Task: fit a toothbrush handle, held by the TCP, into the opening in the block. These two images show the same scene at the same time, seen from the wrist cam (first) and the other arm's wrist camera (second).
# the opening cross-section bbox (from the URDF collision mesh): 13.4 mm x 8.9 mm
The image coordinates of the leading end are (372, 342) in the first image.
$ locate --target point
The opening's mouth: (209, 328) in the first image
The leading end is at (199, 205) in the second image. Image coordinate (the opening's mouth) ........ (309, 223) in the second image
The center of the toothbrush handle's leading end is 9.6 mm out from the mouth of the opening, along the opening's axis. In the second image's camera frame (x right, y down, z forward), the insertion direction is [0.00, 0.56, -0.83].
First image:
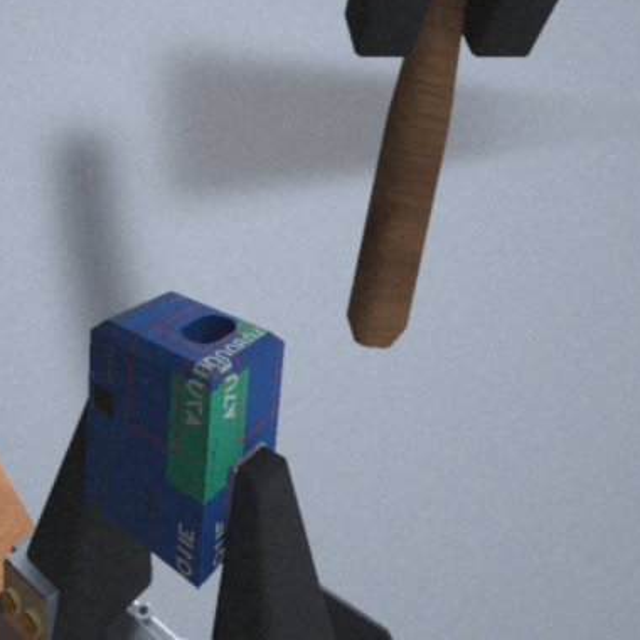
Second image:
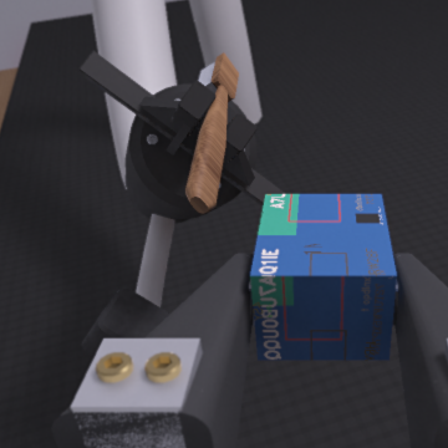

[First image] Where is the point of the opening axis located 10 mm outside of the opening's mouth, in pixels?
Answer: (212, 283)
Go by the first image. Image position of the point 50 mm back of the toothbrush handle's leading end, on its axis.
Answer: (432, 54)
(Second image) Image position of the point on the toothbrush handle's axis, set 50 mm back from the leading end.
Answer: (215, 124)
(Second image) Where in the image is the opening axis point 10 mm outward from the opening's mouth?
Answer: (310, 207)
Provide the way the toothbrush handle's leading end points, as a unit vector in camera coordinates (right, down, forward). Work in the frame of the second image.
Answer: [0.04, 0.68, -0.73]
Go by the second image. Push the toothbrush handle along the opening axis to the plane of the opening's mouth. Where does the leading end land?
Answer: (193, 220)
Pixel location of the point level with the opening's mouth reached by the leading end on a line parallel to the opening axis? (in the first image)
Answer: (366, 394)
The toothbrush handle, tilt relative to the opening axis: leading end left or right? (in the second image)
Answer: Right
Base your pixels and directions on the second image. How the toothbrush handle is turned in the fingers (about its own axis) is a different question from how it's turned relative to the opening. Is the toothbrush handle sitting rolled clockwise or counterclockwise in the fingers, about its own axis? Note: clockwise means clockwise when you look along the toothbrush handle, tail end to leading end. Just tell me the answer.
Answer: Counterclockwise
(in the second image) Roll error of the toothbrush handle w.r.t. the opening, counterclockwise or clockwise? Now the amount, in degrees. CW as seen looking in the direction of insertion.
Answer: Clockwise, 31°
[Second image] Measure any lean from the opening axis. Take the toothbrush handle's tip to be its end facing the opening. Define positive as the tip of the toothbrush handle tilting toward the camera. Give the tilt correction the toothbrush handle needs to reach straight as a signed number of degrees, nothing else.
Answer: 8
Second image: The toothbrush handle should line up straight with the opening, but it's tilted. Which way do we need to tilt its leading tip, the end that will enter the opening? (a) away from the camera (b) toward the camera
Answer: b
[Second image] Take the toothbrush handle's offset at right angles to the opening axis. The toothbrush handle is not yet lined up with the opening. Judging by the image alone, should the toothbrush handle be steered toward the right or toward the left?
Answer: Toward the right
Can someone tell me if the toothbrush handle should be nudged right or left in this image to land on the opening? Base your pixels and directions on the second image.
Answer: It should be nudged right.
